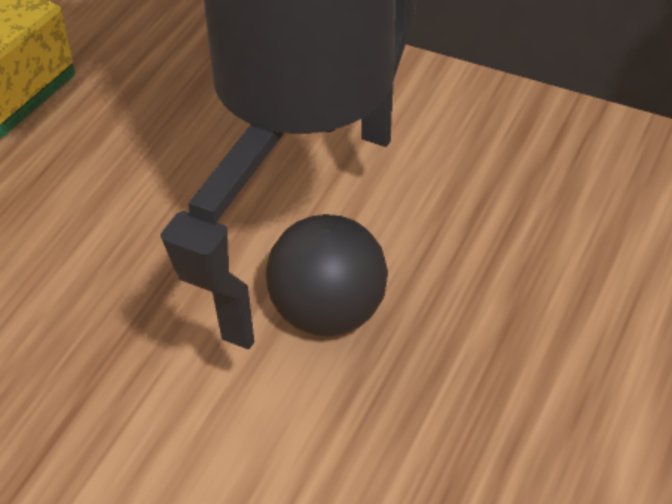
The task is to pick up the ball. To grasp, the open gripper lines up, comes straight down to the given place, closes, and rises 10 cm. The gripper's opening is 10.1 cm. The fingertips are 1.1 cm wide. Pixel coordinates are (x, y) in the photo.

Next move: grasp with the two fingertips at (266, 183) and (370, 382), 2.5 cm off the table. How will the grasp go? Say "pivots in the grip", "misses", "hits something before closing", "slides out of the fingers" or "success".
success
